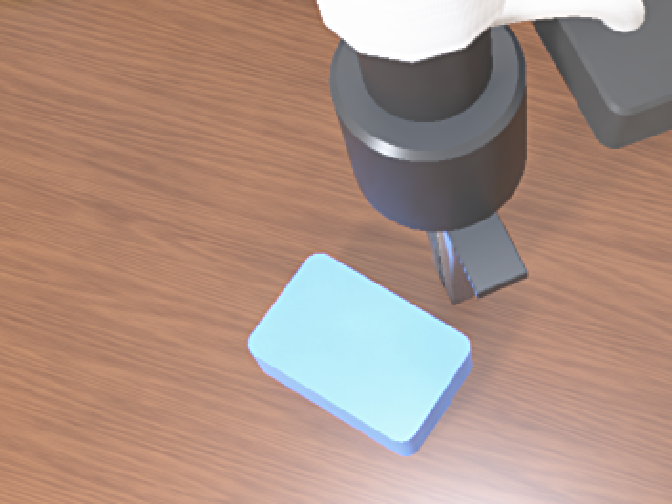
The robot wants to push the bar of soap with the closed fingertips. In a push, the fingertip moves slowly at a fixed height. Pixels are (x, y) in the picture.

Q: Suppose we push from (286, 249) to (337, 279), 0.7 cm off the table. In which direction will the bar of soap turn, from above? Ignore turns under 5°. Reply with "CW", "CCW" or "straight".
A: CW

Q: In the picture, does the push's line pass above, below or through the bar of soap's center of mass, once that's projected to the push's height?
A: Above it

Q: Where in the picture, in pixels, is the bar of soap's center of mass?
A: (362, 354)

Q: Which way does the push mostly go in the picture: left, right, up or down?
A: right
